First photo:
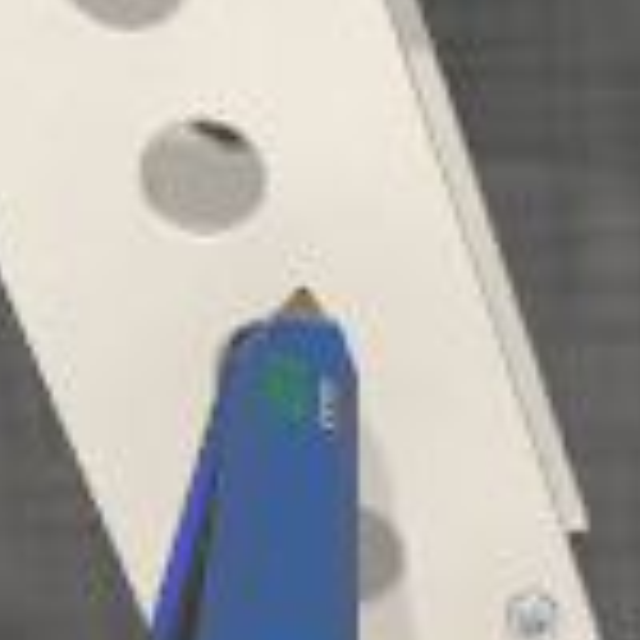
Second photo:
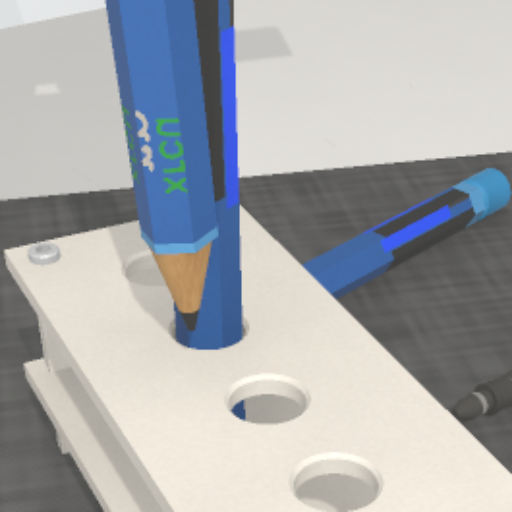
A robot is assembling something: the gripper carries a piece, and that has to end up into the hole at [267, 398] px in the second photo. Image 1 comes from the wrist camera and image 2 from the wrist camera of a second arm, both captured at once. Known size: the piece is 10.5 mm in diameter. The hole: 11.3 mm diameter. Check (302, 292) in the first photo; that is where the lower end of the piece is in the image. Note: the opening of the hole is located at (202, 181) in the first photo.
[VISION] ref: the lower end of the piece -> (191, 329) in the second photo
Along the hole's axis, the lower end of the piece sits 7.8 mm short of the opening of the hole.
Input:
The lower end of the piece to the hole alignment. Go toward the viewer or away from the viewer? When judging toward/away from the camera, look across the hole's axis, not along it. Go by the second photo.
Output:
toward

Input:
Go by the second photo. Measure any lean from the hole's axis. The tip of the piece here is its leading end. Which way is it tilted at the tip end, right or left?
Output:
right

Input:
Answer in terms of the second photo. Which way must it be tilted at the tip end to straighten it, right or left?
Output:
left

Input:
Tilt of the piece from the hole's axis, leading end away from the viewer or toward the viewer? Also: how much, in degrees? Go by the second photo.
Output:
0°

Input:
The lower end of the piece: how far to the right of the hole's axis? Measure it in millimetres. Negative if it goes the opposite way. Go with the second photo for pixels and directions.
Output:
-10.5

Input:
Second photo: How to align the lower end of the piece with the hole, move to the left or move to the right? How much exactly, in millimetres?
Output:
10.5 mm right

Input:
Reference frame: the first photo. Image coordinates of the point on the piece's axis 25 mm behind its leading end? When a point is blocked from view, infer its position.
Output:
(293, 420)

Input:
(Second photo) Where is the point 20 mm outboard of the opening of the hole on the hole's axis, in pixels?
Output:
(266, 275)

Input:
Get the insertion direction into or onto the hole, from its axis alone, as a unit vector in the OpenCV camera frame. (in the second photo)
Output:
[-0.01, 0.74, 0.67]

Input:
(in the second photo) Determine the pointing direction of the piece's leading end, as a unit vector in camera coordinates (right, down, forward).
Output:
[0.05, 0.74, 0.67]

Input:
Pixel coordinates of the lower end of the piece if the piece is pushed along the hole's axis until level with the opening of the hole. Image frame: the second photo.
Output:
(194, 374)

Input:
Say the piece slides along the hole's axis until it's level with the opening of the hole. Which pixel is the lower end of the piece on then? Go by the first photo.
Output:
(309, 259)

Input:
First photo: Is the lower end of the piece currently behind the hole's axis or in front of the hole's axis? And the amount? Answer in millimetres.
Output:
4.5 mm behind

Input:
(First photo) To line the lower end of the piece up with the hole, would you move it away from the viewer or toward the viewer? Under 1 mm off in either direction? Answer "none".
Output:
toward
